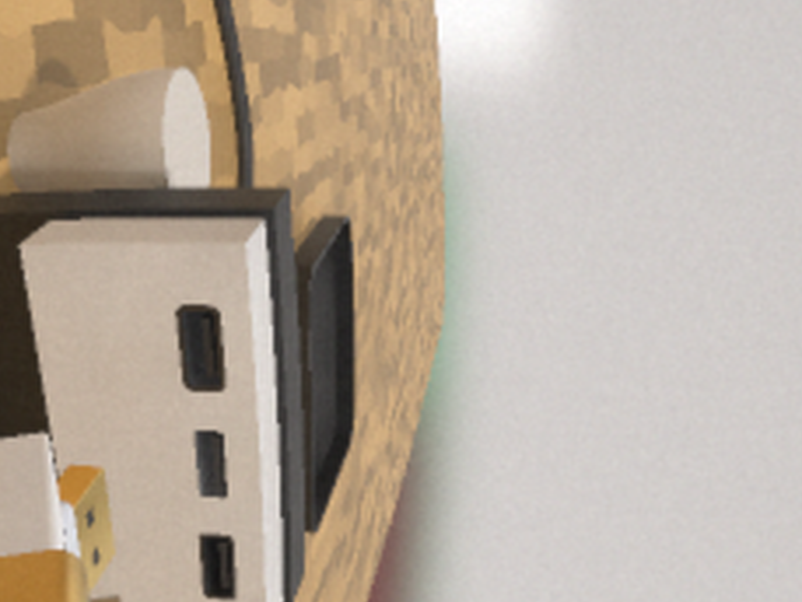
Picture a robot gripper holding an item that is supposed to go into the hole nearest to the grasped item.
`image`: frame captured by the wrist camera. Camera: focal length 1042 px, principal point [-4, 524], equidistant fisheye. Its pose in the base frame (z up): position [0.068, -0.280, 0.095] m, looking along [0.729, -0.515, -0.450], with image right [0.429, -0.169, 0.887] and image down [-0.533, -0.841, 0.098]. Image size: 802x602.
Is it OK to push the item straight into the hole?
Yes. It's lined up and straight, so guide it straight in.
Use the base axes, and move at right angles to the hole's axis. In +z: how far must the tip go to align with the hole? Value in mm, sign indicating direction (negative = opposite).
-0.1
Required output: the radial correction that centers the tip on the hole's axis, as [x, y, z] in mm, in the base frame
[0.0, 0.0, -0.1]
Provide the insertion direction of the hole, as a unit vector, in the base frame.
[1.00, 0.00, 0.00]
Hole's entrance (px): [201, 349]
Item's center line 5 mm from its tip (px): [77, 532]
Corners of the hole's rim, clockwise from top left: [181, 310], [214, 311], [220, 387], [188, 385]
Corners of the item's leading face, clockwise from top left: [68, 463], [104, 466], [116, 553], [81, 549]
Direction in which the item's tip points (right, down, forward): [0.43, -0.53, 0.73]
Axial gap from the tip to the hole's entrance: 47.1 mm
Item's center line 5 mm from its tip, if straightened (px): [77, 532]
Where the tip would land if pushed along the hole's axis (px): [202, 349]
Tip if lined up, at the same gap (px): [92, 509]
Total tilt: 0.2 degrees
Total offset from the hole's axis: 0.1 mm
